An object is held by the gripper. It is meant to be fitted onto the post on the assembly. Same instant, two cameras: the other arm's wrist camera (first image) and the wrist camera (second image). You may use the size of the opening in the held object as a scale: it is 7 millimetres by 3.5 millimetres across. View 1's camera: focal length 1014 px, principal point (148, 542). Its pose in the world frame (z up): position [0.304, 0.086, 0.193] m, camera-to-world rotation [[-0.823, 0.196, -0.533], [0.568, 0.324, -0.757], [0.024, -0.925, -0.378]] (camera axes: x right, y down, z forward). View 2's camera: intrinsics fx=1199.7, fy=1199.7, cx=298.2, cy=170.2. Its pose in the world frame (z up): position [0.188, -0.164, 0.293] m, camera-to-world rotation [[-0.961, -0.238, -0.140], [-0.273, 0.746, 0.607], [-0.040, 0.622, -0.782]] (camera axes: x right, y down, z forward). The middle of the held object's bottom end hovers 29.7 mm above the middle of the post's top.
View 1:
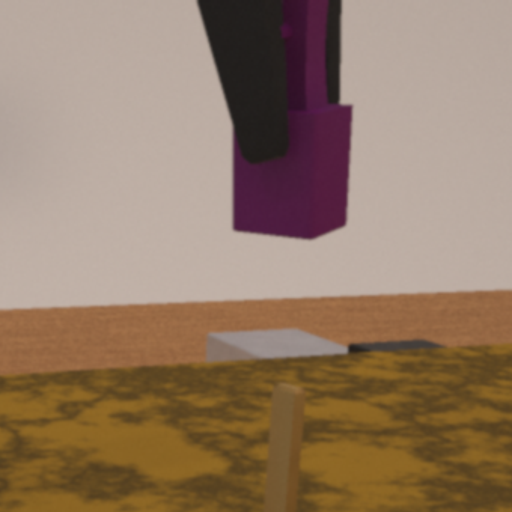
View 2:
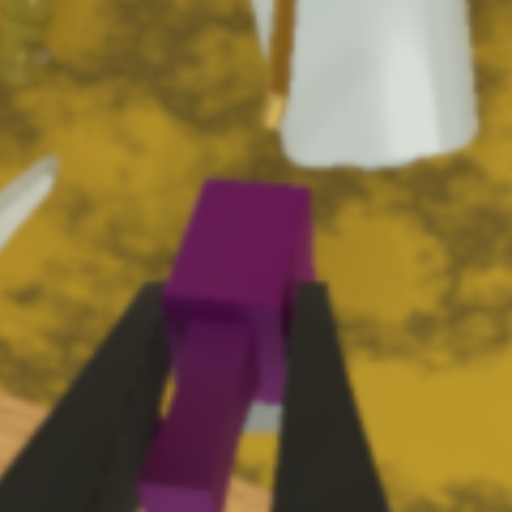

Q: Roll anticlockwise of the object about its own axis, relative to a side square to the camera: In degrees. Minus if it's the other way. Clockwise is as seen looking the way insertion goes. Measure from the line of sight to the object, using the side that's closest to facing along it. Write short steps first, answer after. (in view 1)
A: Across its leading end, its midline runs from (250, 224) to (330, 232)
Square to the camera, that would run from (242, 229) to (336, 227)
So it's rolled about 30° clockwise
=> -30

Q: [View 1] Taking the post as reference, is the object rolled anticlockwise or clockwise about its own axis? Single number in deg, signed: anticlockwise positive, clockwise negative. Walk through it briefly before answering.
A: Across its leading end, its midline runs from (250, 224) to (330, 232)
Matched to the post, that would run from (259, 221) to (321, 235)
So it's rolled about 18° anticlockwise
=> 18

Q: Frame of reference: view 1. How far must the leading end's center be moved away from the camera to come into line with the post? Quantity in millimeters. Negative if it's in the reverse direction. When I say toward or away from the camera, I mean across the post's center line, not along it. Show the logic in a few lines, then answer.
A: View 1: leading end at (289, 228), post at (289, 385)
View 2: leading end at (260, 231), post at (274, 114)
Let g be the gap along the axis, d the offset away from view 1's camera, and s the offset to the right in view 1
s ≈ -2.3 mm
In view 1 it looks 29.2 mm out along the axis: 0.97 g + 0.23 d = 29.2
In view 2 it looks -0.3 mm across the axis (right is positive): 0.8 d + 0.6 s = -0.3
Solving: g = 29.8 mm, d = 1.3 mm
=> -1.3

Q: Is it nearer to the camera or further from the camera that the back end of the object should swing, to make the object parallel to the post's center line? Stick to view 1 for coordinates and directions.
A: further

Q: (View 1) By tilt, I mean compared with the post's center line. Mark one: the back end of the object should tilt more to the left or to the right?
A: right

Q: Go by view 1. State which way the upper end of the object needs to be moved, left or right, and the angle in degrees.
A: Right, 3 degrees
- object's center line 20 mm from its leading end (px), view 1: (292, 113)
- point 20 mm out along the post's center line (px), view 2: (266, 199)
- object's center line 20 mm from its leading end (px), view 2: (227, 346)
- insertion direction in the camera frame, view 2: [0.04, -0.62, 0.78]
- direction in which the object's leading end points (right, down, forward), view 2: [0.17, -0.63, 0.75]
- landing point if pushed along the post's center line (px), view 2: (273, 99)
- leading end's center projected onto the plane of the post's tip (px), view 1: (277, 383)

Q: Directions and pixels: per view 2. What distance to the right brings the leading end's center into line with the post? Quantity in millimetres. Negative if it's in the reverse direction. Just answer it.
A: 0.3
